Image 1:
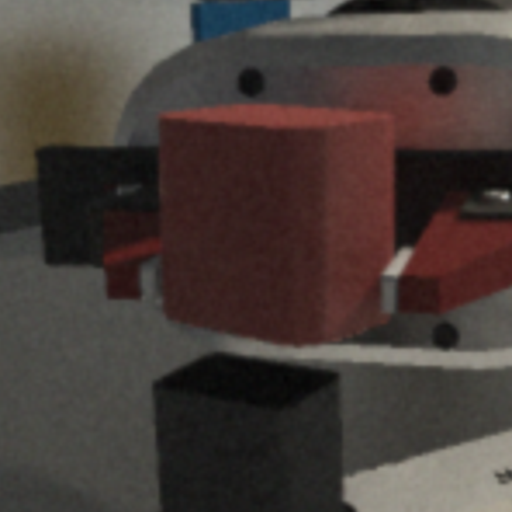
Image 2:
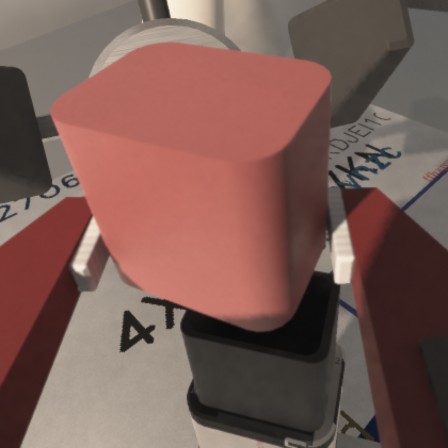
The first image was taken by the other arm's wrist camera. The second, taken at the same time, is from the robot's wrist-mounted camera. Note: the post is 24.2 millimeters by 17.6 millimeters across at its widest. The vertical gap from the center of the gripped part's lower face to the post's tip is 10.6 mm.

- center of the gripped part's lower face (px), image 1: [276, 316]
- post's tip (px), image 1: [246, 379]
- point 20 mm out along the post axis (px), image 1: [240, 247]
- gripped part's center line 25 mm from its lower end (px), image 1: [274, 141]
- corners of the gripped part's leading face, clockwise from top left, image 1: [148, 316], [252, 286], [405, 317], [305, 352]
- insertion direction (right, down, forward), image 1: [0.04, 0.97, 0.22]
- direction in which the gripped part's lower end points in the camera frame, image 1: [0.01, 0.98, 0.18]
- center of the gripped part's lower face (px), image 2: [224, 249]
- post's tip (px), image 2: [263, 302]
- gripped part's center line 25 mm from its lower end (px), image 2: [200, 115]
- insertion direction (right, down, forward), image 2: [0.03, 0.82, 0.57]
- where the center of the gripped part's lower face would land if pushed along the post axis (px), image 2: [230, 293]
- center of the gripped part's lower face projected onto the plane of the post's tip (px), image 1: [279, 386]
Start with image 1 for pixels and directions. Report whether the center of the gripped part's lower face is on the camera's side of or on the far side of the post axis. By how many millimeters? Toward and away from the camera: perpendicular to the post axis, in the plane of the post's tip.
camera's side, 3.8 mm
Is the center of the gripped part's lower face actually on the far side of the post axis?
no
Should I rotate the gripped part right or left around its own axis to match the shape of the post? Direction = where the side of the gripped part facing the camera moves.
right
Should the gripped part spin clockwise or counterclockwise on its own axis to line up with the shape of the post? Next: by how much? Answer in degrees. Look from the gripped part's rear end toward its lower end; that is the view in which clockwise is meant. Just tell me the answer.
counterclockwise, 9°
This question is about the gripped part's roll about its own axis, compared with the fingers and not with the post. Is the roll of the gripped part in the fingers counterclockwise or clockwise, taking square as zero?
clockwise
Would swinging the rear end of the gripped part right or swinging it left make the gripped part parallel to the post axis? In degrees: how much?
left, 2°
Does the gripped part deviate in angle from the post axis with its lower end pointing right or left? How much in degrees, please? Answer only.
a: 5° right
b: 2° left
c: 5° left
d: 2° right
b
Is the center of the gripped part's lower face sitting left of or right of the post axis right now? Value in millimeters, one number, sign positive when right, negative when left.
4.7
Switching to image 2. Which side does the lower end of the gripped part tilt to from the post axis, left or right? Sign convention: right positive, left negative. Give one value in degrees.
1
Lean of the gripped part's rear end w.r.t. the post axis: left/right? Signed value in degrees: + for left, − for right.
1
